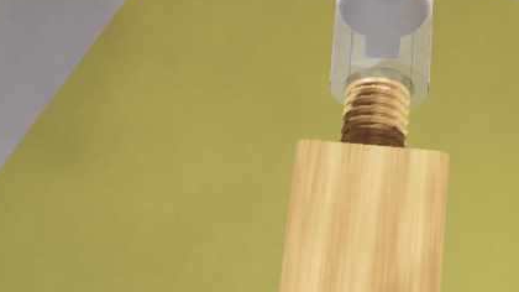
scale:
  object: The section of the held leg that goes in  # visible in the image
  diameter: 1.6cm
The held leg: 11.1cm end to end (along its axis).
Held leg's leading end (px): (377, 93)
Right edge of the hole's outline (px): (411, 90)
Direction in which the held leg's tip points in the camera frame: [0.10, -0.96, 0.26]
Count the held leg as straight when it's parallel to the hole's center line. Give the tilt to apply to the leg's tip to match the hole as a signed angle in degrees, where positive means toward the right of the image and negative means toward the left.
-2°
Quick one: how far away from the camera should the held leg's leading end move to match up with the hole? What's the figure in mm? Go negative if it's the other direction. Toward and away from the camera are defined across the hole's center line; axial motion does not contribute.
9.4
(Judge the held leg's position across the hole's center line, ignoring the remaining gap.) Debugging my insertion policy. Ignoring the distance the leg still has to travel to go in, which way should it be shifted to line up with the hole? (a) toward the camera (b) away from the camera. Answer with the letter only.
b
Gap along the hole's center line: 7.0 mm
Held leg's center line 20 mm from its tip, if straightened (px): (373, 168)
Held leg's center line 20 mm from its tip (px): (370, 168)
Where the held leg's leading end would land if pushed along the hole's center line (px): (379, 67)
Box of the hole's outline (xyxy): [347, 70, 411, 105]
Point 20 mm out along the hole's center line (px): (374, 159)
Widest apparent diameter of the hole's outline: 63 px
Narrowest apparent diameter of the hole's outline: 35 px
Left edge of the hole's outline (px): (347, 87)
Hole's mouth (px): (379, 88)
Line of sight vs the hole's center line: 58°
